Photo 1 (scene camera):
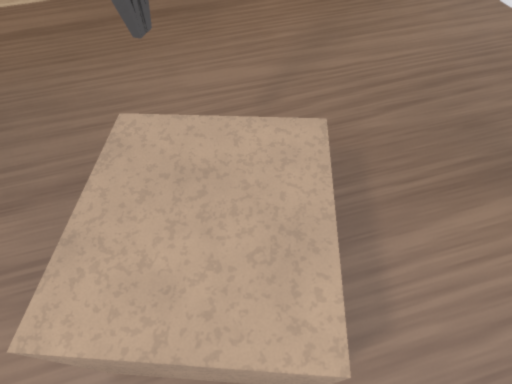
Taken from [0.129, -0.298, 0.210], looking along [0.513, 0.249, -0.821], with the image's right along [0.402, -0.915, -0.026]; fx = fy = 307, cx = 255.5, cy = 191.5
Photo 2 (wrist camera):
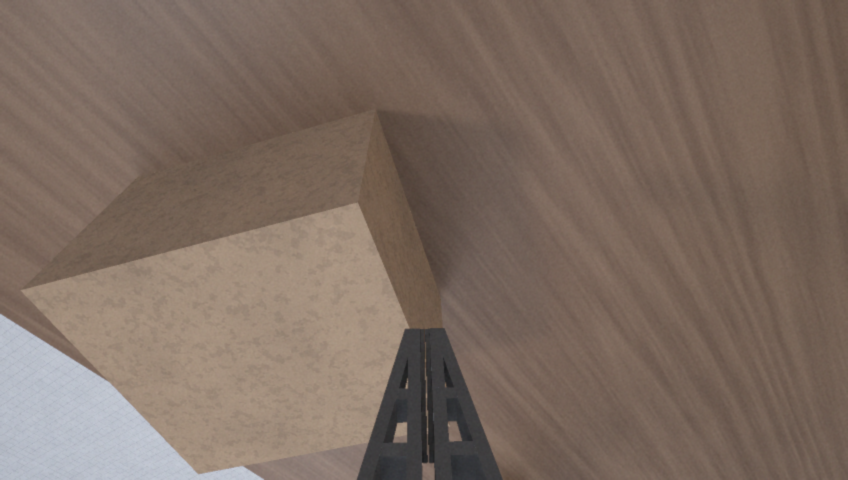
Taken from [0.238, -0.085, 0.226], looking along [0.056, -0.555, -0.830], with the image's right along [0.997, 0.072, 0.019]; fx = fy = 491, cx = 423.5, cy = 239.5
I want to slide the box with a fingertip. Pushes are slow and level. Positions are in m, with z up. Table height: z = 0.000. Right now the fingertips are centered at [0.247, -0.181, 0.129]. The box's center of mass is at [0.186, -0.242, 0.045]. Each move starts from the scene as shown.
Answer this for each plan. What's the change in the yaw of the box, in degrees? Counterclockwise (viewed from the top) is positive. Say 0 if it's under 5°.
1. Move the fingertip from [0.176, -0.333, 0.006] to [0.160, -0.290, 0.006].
-17
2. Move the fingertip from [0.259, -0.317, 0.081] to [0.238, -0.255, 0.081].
15
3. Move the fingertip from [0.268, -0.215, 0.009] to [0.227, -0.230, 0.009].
0
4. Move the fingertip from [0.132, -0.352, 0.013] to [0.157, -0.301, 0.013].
0
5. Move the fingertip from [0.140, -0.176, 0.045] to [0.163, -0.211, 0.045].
0
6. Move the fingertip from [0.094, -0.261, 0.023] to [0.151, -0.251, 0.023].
0
